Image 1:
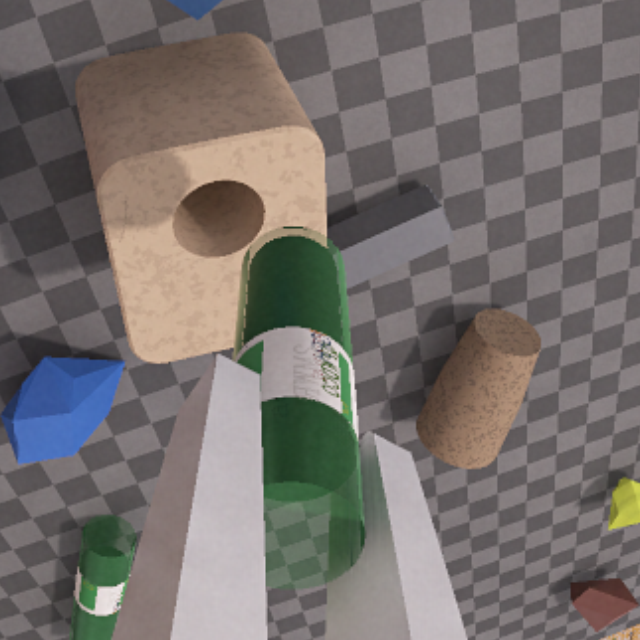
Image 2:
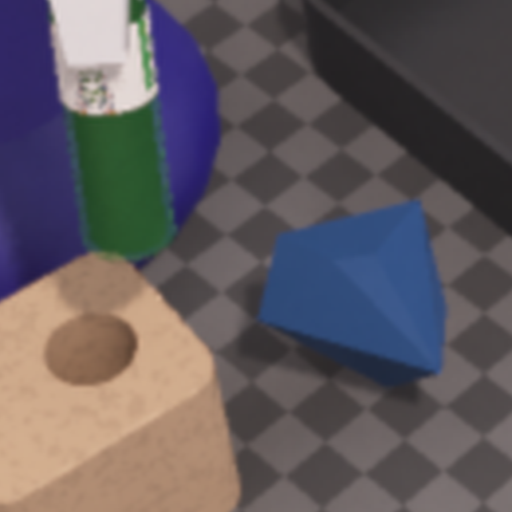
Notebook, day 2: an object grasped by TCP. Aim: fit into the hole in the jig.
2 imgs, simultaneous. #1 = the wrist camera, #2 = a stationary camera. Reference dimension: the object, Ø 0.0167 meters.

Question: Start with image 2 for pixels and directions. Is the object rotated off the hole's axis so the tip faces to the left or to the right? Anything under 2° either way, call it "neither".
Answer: left
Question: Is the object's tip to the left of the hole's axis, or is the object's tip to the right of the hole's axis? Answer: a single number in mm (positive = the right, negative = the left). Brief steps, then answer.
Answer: Tip at [129, 240], hole at [90, 348]
Gap along the axis ≈ 30.6 mm
Pushed straight in, it lands at [154, 343]
Its miss has a component of 62.7 px to the right
Scale that way ≈ 5.34 px/mm
Offset = 62.7 / 5.34 = 11.7 mm
Answer: 11.7
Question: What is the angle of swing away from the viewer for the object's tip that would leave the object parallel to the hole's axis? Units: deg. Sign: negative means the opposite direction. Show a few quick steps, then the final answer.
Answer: Tip at [129, 240]
30 mm back along its center line: [109, 95]
If it were straight, that would be at [103, 129]
The difference has a component of 37.4 px away from the viewer
At about 4.09 px/mm, that's 37.4 / 4.09 = 9.1 mm
Its tail end leans asin(9.1 / 30) = 18° that way, so its tip points toward the viewer
Answer: 18
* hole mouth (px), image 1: [219, 219]
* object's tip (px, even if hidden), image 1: [293, 269]
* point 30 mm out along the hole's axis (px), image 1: [257, 321]
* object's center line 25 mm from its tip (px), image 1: [292, 355]
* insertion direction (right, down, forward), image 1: [-0.25, -0.74, 0.62]
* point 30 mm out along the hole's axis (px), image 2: [63, 248]
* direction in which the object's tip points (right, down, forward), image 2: [0.03, 0.87, 0.49]
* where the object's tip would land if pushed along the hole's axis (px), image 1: [249, 169]
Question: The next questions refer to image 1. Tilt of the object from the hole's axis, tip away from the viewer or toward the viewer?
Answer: away
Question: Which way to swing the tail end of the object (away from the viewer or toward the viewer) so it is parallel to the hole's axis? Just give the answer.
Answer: away
